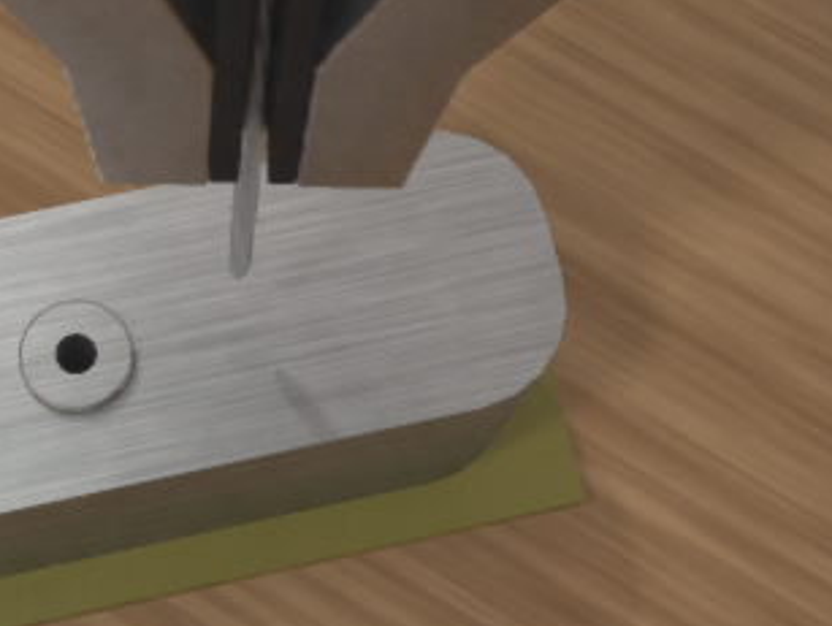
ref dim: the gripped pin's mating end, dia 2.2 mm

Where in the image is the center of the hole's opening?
[76, 353]

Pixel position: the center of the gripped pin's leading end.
[237, 279]

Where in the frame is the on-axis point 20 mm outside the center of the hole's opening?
[60, 289]

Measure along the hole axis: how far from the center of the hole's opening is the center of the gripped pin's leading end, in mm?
8.4 mm

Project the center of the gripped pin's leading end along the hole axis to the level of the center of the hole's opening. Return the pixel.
[235, 306]

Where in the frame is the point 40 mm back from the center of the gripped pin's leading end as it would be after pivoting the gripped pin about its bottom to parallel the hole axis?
[251, 99]

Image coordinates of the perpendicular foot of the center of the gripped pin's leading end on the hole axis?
[70, 328]

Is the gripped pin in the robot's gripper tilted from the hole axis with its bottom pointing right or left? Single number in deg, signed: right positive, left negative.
-1

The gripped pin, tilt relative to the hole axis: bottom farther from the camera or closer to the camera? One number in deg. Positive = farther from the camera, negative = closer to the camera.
-3

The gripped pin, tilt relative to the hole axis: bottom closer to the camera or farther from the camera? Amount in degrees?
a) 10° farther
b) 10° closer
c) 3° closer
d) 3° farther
c

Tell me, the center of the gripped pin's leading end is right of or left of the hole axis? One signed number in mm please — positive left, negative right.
-16.8

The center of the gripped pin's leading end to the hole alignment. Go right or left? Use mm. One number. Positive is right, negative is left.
-16.8

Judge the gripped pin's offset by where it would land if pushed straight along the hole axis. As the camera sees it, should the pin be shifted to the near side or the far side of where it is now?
the near side

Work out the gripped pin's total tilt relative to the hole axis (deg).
3°
